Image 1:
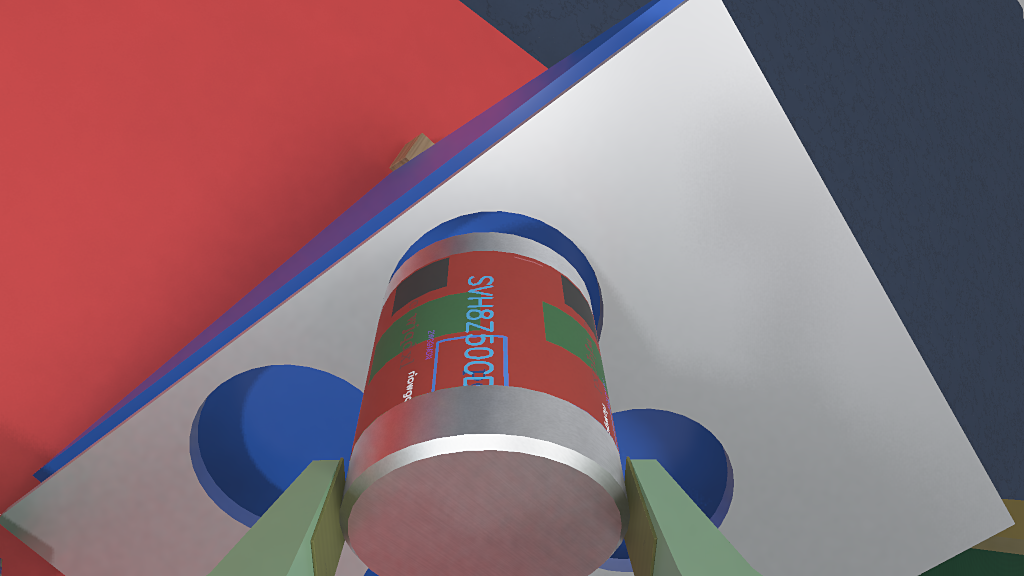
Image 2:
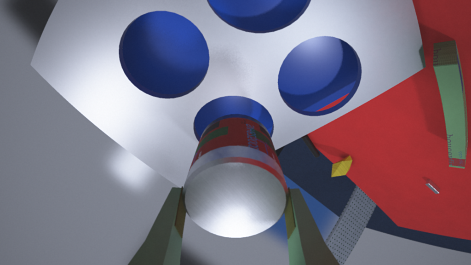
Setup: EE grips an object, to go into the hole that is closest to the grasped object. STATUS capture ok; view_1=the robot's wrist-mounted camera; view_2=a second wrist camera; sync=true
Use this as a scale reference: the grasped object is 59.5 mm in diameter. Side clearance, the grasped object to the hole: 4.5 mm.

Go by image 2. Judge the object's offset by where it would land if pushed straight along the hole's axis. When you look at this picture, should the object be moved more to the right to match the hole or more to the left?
left
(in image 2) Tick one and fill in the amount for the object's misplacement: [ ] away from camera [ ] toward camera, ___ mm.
Away from camera, 6.9 mm
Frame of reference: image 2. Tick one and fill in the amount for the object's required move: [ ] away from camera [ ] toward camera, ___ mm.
Toward camera, 6.9 mm
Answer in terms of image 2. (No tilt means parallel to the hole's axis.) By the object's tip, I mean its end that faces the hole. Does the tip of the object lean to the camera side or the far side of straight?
It leans to the far side, by 18.0°.
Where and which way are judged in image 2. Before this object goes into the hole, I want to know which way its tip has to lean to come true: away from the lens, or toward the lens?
Toward the lens
